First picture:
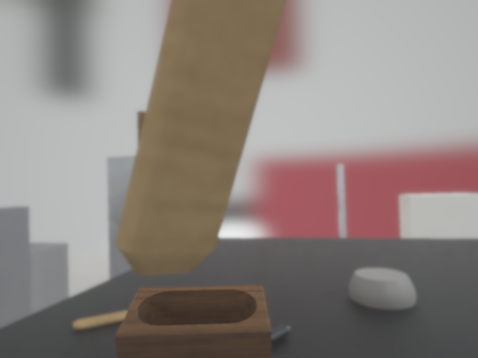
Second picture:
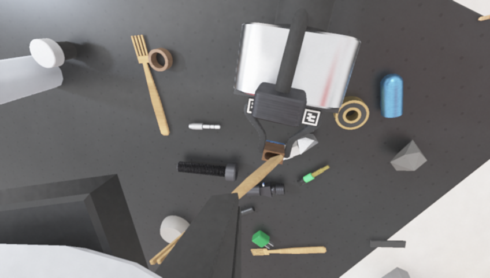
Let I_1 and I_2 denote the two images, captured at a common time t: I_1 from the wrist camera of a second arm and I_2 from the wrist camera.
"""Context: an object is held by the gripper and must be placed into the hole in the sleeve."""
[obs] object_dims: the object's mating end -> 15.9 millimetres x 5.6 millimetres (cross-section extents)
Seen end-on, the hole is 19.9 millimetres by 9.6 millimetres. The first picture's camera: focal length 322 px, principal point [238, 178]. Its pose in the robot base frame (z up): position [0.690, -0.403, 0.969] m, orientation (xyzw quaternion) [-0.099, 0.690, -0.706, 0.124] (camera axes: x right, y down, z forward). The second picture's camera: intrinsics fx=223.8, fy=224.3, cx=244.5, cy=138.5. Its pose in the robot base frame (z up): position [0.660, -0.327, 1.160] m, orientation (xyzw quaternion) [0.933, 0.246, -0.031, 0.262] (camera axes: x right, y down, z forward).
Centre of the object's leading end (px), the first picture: [163, 268]
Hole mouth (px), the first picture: [197, 305]
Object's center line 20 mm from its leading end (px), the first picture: [196, 141]
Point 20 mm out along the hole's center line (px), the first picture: [192, 190]
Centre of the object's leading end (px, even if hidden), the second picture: [277, 157]
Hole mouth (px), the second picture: [273, 157]
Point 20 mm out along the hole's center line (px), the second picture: [272, 163]
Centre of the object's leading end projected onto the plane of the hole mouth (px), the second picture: [277, 155]
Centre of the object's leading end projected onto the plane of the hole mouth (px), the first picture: [166, 318]
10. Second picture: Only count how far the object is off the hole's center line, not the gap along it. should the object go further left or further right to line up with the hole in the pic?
further left
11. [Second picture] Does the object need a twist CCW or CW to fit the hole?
It needs a 35° twist CW.
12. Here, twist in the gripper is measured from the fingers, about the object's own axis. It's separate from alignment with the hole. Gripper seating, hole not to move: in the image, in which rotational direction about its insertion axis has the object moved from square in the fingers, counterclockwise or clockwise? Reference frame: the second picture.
Counterclockwise
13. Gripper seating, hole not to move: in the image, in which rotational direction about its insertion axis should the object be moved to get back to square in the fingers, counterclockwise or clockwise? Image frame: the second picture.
Clockwise
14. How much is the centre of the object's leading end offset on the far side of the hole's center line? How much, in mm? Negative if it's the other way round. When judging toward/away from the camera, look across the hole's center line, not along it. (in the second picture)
-2.6
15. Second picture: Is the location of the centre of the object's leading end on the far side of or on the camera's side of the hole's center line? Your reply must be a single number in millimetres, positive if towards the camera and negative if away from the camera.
2.6
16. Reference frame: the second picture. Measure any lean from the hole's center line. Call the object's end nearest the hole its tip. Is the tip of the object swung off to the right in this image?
Yes.
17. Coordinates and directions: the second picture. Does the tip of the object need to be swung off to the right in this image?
No.
